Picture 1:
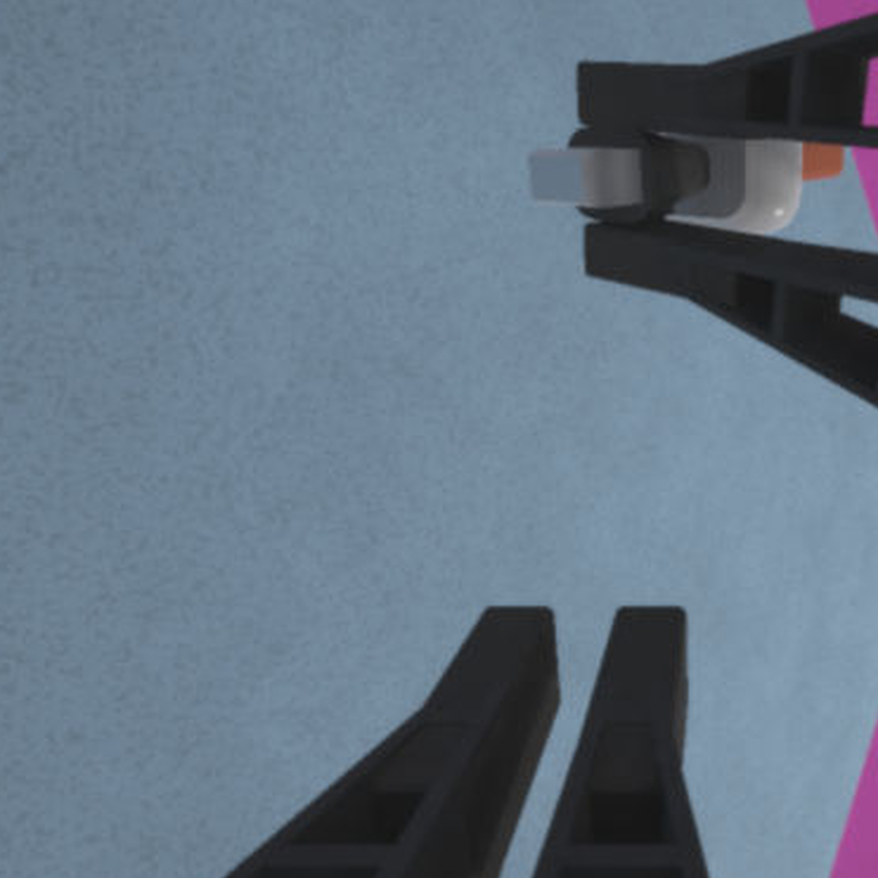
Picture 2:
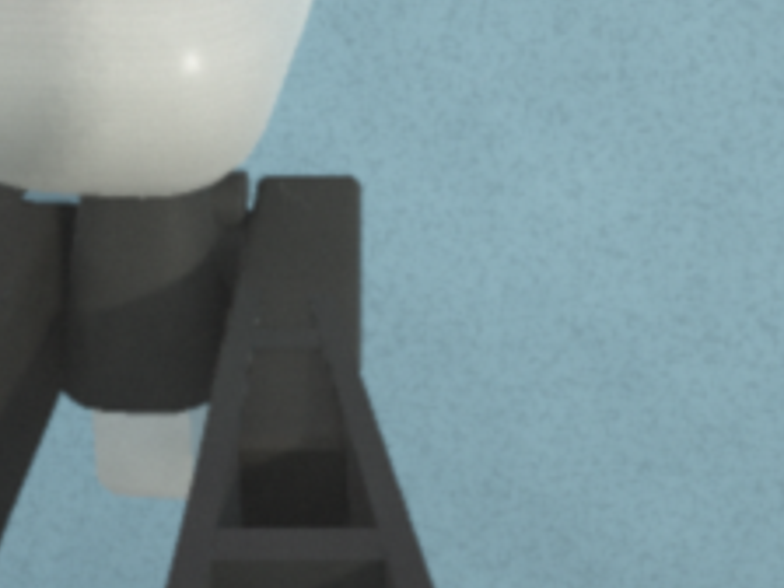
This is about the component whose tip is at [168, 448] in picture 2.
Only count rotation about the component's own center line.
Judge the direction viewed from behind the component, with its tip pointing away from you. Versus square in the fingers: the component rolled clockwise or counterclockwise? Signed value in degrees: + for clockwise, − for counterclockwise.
4

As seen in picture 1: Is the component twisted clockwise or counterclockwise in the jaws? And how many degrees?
counterclockwise, 4 degrees

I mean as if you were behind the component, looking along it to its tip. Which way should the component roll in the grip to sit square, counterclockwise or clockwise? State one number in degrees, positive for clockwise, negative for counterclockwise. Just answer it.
-4
